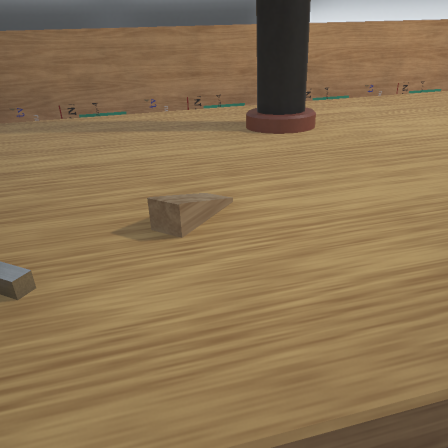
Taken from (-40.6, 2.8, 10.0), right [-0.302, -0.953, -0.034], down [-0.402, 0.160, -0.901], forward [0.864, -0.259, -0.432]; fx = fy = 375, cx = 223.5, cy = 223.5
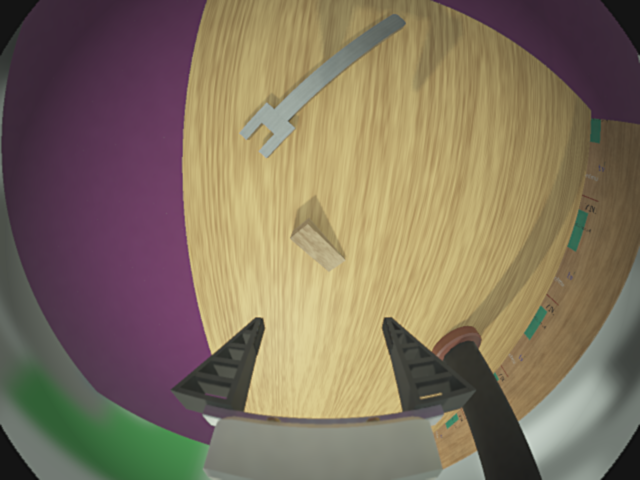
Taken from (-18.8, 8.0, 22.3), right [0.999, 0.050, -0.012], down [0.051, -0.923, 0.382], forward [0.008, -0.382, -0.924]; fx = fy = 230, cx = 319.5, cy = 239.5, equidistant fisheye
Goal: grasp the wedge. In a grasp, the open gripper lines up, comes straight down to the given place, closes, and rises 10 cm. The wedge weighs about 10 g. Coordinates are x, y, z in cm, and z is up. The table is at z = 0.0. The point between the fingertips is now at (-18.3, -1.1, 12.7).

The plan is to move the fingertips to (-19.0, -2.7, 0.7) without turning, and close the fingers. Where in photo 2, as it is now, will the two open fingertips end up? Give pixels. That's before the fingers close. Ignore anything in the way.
(284, 256) and (348, 255)

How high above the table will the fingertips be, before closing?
0.7 cm

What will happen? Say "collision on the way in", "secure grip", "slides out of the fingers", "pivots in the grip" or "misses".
slides out of the fingers
